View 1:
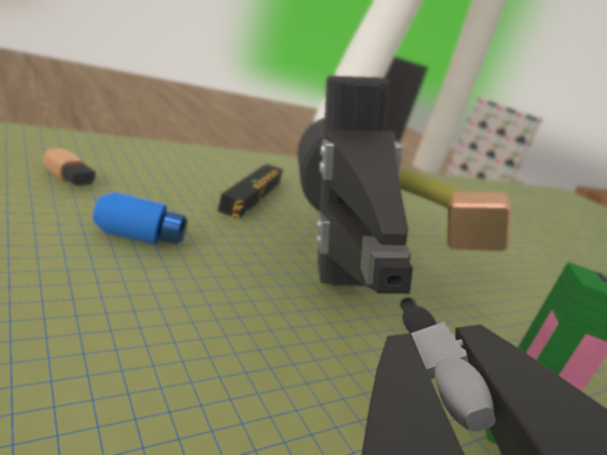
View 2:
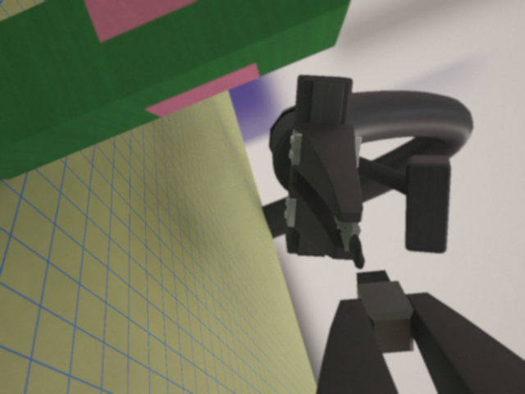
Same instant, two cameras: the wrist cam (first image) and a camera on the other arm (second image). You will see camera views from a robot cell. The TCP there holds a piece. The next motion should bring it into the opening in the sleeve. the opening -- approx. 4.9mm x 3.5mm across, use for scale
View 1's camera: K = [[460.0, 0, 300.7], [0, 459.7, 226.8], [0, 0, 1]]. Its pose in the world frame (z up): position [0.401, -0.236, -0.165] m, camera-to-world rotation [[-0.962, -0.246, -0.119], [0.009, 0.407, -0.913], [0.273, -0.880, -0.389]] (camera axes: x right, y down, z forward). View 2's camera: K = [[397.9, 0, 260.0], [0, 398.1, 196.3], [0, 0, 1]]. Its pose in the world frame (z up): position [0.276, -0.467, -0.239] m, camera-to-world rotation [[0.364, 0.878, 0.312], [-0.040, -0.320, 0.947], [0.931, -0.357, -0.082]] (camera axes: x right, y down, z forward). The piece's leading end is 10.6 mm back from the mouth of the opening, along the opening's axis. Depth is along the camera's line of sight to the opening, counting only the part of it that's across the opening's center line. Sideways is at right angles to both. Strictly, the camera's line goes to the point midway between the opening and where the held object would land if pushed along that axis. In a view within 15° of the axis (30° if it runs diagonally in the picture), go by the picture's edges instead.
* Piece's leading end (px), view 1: (405, 300)
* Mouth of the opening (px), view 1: (394, 280)
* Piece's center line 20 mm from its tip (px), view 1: (429, 338)
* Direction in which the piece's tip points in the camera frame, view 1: [-0.07, -0.31, 0.95]
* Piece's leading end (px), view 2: (360, 266)
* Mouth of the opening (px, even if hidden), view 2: (371, 285)
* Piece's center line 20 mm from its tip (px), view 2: (352, 237)
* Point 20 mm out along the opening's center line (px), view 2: (358, 254)
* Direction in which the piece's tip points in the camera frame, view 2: [-0.06, 0.39, -0.92]
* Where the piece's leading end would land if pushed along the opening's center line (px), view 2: (367, 283)
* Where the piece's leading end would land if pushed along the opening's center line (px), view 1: (397, 284)

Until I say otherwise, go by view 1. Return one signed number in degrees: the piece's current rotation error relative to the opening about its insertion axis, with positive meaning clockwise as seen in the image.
-22

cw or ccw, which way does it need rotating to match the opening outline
cw

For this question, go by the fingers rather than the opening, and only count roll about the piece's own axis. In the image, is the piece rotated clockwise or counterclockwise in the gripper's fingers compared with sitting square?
counterclockwise

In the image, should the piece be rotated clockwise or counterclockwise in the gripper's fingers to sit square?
clockwise

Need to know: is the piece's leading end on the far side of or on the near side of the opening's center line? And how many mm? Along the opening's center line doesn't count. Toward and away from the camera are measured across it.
1.4 mm to the far side

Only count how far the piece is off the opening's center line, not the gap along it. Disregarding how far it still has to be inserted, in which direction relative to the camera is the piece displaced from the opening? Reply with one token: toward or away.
away

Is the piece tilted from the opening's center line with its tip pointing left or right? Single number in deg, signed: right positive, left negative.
-3

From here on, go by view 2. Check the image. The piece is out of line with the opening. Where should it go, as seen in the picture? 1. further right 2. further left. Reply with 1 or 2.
1

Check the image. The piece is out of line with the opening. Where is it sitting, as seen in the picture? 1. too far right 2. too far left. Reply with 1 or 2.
2
